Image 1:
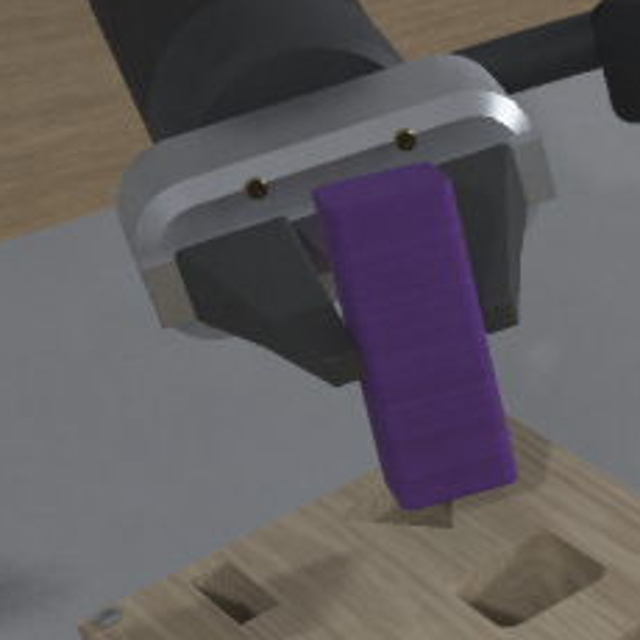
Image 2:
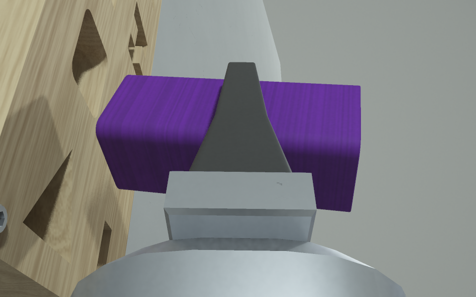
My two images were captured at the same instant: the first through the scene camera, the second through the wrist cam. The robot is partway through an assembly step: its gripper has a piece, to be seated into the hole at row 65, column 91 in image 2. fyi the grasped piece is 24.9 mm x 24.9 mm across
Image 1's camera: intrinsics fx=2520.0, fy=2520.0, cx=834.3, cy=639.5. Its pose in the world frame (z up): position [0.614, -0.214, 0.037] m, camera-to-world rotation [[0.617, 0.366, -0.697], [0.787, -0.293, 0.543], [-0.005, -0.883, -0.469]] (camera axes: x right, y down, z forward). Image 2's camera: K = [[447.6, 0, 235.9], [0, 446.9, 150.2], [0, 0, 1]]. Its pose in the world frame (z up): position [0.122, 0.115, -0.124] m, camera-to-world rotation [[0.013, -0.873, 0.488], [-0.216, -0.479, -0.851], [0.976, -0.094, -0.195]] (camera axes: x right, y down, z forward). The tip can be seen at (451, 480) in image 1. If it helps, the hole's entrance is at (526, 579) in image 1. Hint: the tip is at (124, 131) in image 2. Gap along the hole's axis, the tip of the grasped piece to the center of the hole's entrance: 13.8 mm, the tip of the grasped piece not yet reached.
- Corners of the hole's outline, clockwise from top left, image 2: (87, 2), (109, 61), (96, 123), (69, 69)
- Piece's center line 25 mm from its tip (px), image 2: (209, 138)
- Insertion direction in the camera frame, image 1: [0.18, 0.80, 0.57]
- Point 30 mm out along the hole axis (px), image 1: (489, 455)
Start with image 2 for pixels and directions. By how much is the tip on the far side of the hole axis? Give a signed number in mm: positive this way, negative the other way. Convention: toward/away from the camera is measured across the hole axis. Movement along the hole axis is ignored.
-16
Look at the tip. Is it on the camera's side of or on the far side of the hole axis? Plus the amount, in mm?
16 mm to the camera's side
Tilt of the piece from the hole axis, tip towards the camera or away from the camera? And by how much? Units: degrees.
11° away
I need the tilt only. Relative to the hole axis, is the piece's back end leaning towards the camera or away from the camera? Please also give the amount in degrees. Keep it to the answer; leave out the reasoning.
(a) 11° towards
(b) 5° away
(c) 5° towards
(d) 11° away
a
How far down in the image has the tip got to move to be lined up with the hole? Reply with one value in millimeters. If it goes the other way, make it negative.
-20
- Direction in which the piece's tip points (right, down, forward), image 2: [-0.98, -0.08, 0.19]
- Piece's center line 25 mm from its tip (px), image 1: (424, 367)
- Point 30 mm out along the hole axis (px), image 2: (188, 66)
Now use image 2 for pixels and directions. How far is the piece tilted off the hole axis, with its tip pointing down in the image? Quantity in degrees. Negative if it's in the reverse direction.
-2
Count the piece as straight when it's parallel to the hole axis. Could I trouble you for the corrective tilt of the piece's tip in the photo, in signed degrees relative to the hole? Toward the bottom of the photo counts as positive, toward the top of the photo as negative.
+2°
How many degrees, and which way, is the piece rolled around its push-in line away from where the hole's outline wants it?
16° clockwise.
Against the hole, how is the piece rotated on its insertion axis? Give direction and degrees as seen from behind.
Clockwise 16°
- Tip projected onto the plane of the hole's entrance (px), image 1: (468, 535)
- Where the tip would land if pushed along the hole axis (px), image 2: (75, 131)
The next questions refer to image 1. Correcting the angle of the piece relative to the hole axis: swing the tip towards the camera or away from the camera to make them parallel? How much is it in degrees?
11° away
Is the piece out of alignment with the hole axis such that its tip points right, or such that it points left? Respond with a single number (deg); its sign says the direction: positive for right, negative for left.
-3
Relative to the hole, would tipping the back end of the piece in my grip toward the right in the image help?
No
